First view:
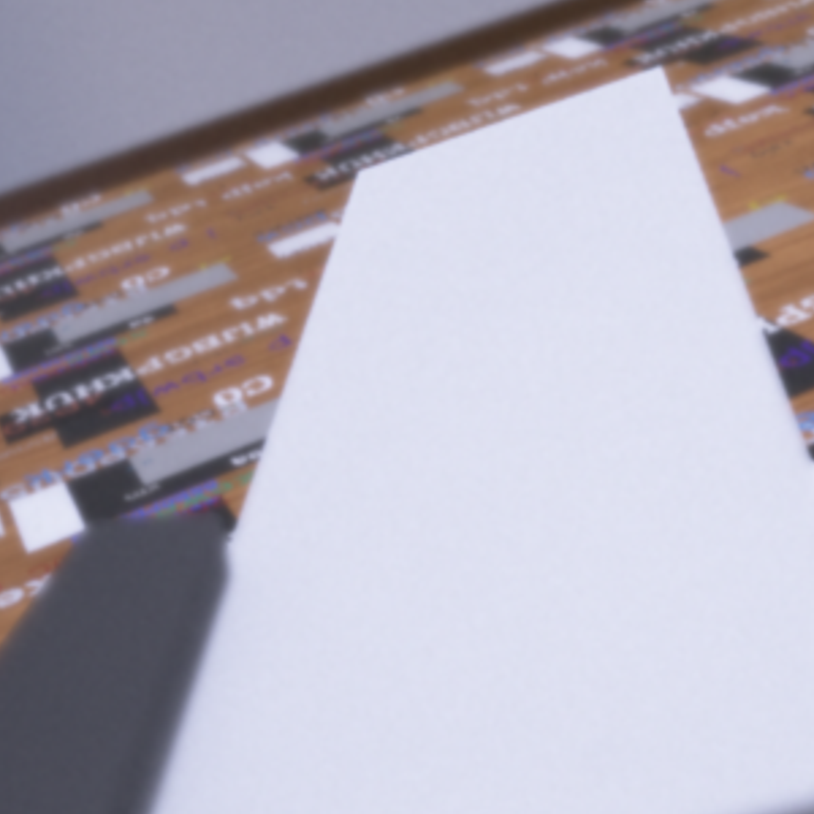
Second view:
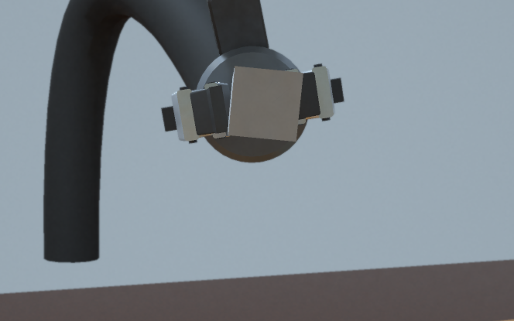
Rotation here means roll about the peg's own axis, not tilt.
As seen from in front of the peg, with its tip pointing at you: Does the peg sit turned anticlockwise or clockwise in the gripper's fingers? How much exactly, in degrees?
Clockwise, 14.9 degrees
